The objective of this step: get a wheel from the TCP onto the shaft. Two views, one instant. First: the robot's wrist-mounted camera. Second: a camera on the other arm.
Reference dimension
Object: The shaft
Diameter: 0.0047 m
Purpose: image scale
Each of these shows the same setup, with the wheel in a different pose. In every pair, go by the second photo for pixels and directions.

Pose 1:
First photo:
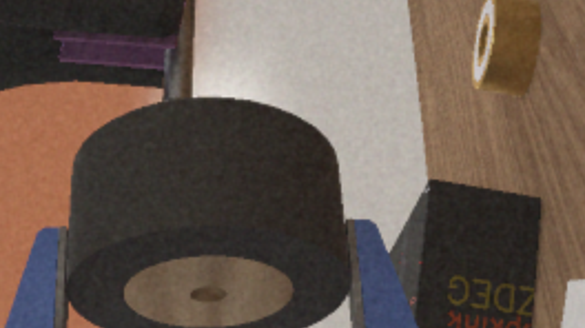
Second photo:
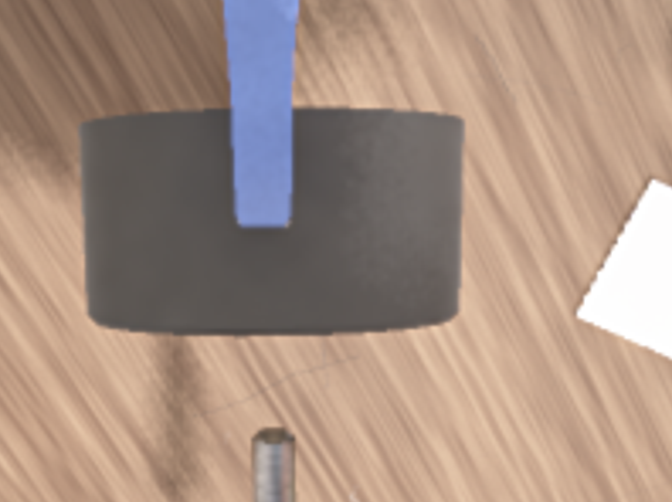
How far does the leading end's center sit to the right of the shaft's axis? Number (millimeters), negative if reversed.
0
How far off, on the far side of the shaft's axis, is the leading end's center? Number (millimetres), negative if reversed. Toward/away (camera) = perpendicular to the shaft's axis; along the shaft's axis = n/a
5
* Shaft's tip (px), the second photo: (273, 429)
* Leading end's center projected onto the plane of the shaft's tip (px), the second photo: (274, 420)
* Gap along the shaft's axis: 11 mm

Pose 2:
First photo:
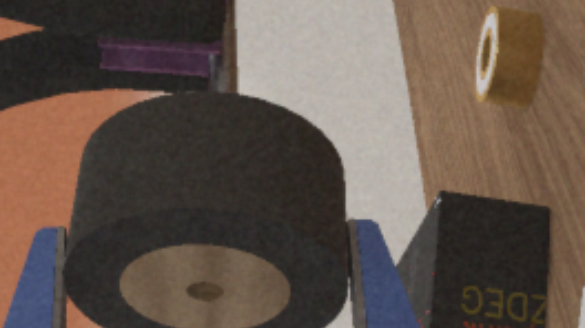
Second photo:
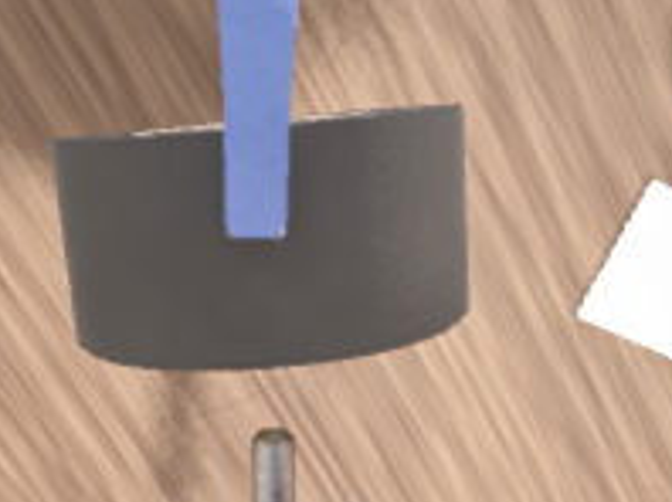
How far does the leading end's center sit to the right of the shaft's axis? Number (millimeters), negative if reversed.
0
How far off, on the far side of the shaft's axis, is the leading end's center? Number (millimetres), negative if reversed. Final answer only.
-2
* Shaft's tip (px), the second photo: (273, 429)
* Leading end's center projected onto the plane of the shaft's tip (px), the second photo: (273, 434)
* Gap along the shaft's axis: 11 mm

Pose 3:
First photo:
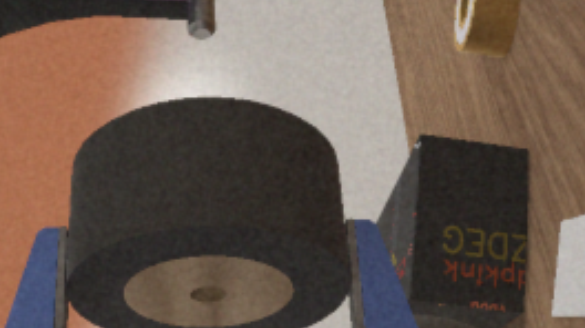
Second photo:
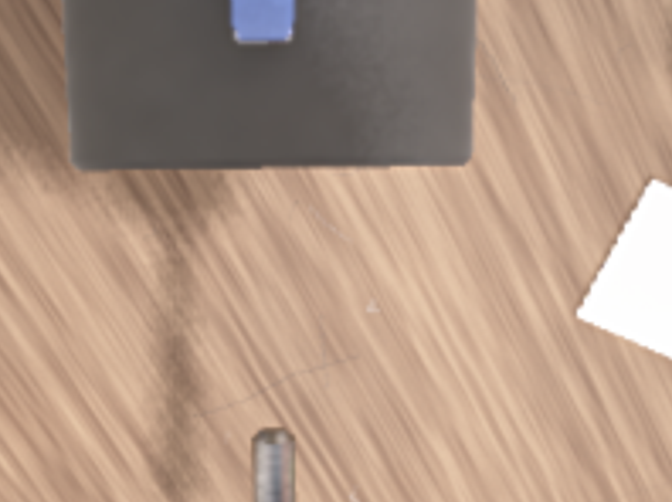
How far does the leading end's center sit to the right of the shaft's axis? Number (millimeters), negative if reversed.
0
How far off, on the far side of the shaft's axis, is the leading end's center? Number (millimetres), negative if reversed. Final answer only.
0
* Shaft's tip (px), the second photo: (273, 429)
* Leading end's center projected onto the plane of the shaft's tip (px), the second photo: (273, 429)
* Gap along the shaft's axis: 27 mm

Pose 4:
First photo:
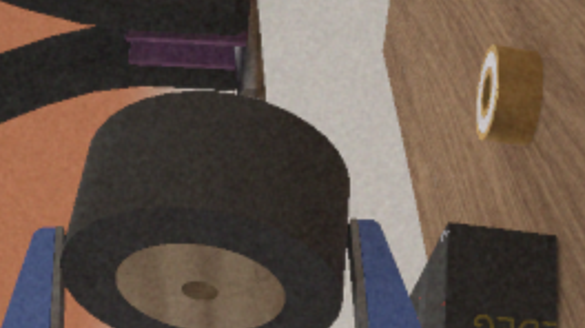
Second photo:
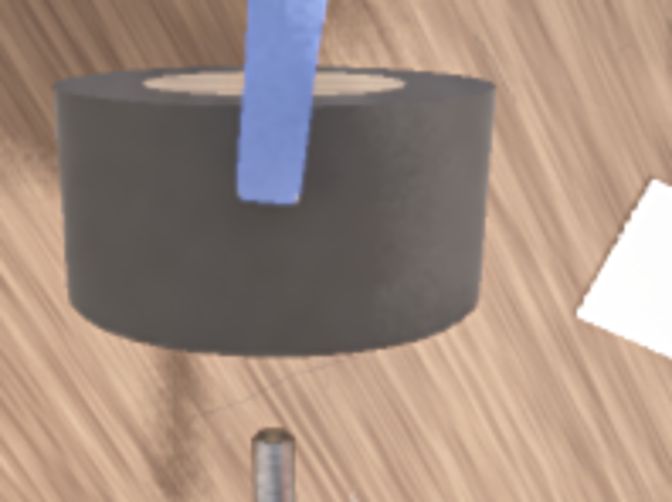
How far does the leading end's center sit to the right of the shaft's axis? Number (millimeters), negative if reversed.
0
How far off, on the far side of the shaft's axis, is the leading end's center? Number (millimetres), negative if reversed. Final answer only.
-6
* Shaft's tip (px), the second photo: (273, 429)
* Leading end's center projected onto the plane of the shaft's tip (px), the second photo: (274, 443)
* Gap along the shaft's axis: 15 mm

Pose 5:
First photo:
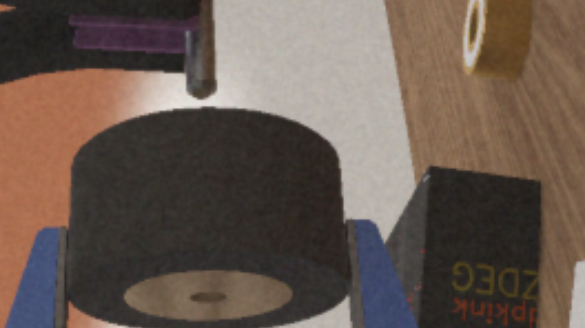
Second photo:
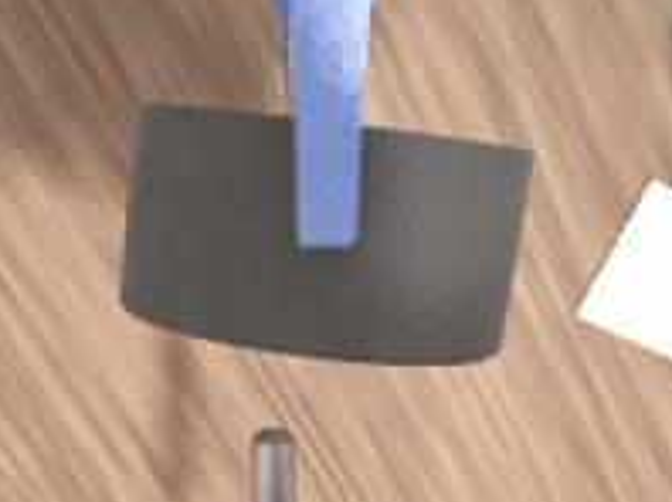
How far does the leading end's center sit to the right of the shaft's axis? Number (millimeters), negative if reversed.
4
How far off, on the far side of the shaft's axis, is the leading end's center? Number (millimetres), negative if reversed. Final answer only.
0
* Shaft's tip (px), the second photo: (273, 429)
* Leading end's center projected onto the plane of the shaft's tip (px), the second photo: (308, 428)
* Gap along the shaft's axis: 11 mm

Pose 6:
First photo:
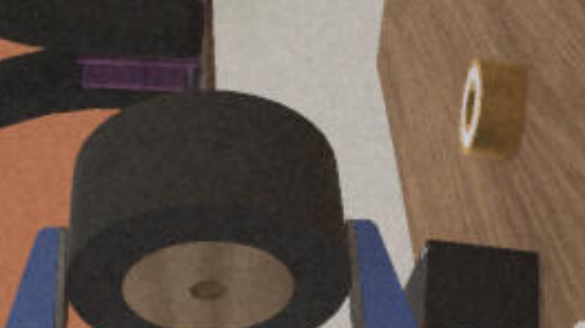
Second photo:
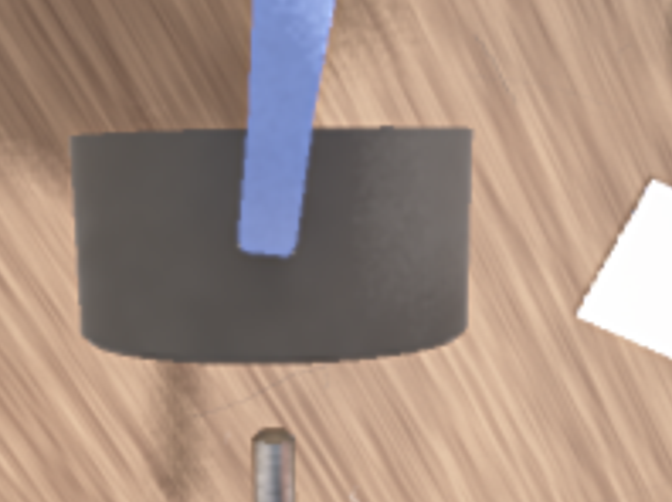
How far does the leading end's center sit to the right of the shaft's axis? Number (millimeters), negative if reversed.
0
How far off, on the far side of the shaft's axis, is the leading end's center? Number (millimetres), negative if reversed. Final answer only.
0
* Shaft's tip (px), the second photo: (273, 429)
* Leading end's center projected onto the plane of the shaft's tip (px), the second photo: (274, 429)
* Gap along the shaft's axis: 10 mm
